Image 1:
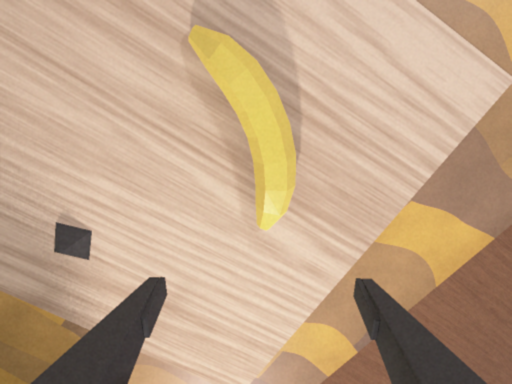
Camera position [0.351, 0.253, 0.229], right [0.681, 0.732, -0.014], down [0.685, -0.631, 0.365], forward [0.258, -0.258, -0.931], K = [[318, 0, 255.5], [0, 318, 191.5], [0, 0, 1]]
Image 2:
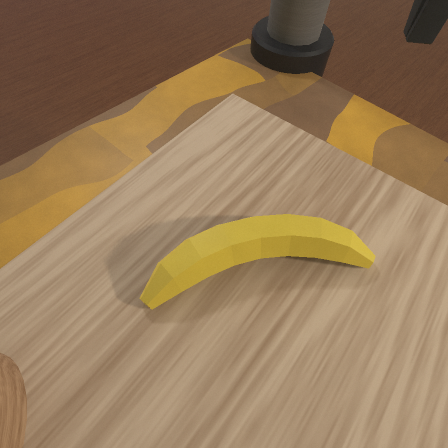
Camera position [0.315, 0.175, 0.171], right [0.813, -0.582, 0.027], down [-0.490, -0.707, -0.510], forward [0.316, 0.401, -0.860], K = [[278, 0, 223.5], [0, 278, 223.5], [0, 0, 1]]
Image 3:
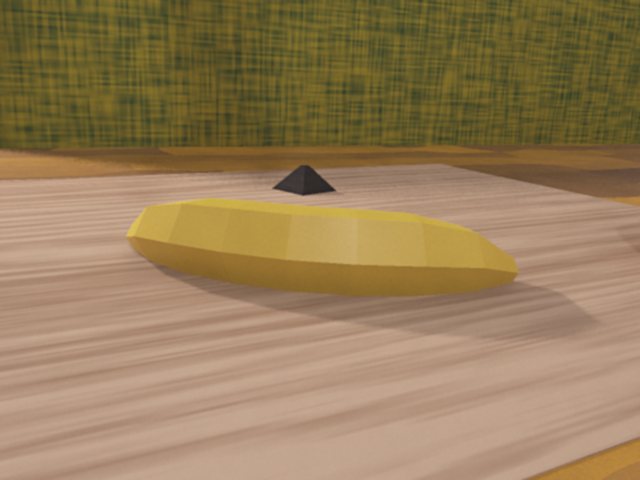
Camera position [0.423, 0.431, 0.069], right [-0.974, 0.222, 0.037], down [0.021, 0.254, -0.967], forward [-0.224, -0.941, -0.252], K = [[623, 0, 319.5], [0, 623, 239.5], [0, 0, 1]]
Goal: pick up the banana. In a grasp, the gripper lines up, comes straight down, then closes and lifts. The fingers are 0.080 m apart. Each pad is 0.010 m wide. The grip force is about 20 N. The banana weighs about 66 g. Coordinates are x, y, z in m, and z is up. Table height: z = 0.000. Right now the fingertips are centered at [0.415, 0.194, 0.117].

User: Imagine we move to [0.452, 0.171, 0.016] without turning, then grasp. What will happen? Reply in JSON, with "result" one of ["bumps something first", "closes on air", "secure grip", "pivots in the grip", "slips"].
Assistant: {"result": "closes on air"}
